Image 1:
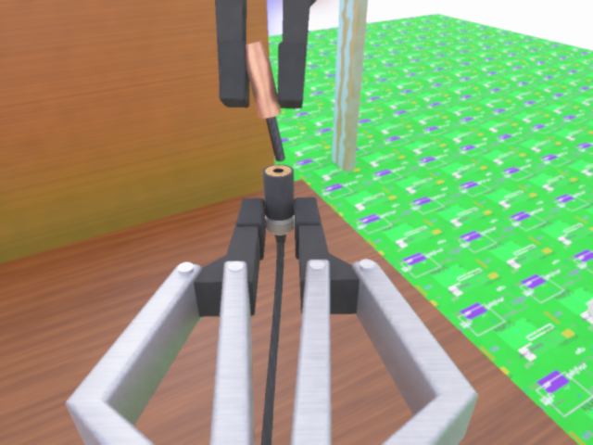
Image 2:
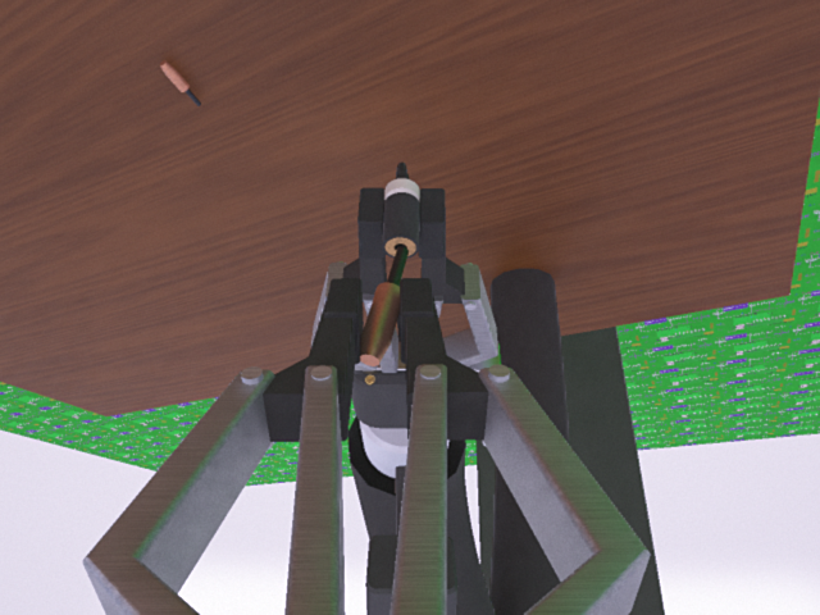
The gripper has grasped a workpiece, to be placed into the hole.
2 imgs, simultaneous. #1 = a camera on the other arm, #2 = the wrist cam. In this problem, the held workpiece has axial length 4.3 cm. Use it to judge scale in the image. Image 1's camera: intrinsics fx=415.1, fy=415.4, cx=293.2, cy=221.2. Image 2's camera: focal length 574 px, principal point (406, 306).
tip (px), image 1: (280, 160)
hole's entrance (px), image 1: (278, 170)
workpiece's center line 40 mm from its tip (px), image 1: (255, 51)
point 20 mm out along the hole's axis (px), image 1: (276, 120)
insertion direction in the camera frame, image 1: [0.01, 0.85, 0.53]
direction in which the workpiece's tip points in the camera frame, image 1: [0.20, 0.87, 0.45]
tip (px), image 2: (403, 249)
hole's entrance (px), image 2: (400, 247)
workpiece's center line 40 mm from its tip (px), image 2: (372, 352)
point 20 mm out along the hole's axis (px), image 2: (398, 298)
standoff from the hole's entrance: 3.0 mm
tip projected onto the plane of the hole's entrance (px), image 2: (403, 242)
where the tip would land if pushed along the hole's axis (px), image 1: (281, 167)
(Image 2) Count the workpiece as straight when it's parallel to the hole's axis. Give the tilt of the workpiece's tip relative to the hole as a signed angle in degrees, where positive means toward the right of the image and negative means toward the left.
+11.2°
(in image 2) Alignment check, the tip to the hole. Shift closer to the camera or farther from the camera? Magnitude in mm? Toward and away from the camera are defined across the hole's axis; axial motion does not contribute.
farther, 2.8 mm
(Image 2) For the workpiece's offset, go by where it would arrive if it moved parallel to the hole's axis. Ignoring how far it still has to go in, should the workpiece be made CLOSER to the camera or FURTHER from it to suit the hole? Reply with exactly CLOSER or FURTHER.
FURTHER
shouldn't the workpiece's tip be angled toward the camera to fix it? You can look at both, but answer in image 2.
yes
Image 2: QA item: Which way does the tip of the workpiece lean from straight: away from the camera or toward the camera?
The tip leans 4.5° away from the camera.
